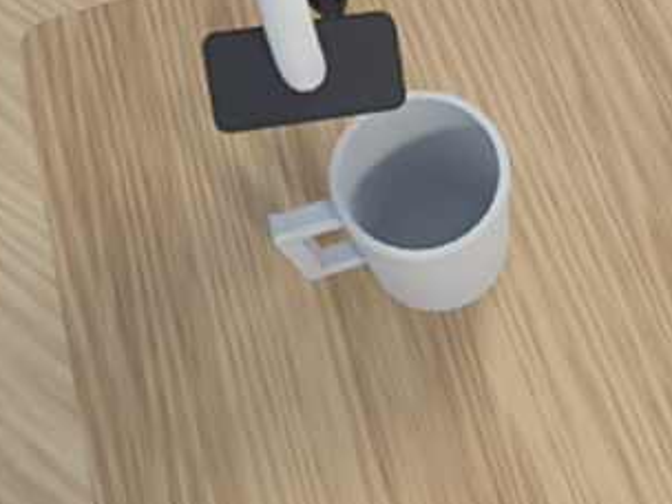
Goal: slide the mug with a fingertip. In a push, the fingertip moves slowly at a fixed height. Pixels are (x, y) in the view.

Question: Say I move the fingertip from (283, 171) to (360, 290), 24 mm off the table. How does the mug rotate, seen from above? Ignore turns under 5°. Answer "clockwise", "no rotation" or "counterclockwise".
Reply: counterclockwise
